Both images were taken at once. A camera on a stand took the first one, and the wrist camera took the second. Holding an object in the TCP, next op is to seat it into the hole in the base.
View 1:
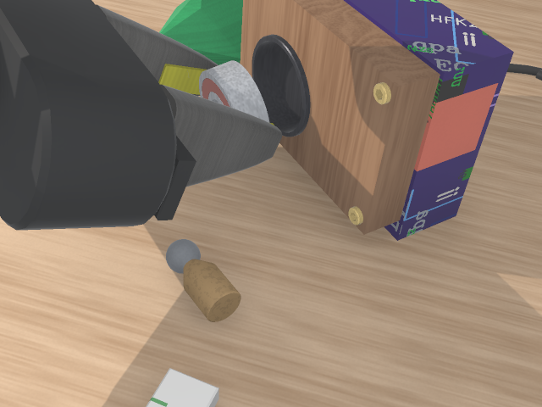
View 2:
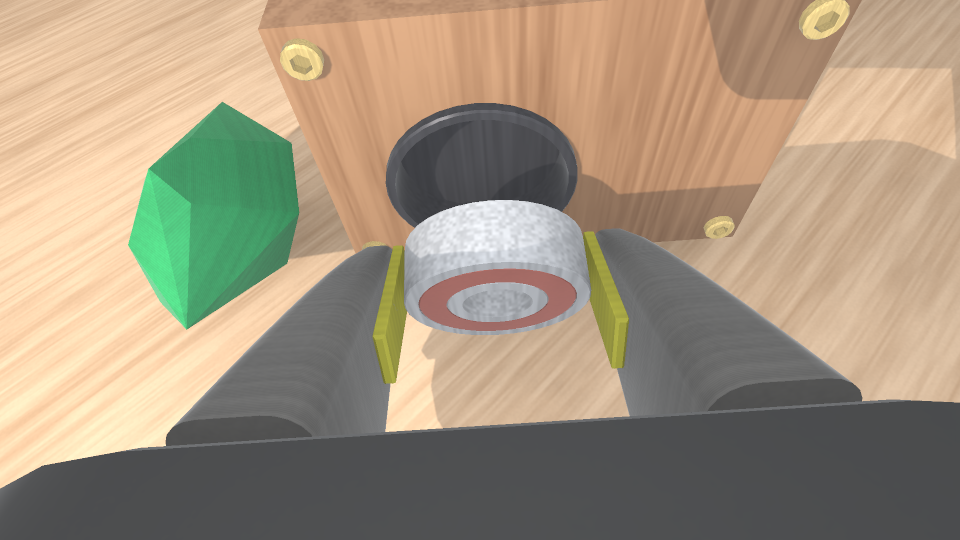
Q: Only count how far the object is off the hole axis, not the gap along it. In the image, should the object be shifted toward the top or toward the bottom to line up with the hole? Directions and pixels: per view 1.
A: Toward the top

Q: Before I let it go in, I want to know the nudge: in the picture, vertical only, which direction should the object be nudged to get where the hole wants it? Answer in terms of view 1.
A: Up

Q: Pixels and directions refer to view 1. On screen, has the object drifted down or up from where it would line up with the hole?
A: Down

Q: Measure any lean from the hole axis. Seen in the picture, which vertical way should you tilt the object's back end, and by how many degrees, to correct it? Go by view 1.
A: Up, 6°

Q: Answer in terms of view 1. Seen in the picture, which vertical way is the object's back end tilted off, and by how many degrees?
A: Down, 6°

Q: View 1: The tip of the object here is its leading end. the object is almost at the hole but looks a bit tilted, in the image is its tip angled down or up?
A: its tip is angled up.

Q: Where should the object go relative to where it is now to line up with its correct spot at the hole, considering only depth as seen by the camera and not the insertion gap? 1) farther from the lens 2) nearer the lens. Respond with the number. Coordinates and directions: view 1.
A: 2

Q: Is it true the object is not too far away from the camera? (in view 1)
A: No

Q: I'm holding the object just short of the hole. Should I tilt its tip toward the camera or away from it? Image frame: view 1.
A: Away from the camera.

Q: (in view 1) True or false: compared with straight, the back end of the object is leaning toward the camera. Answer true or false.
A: false

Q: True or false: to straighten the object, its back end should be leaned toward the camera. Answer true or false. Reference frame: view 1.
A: true
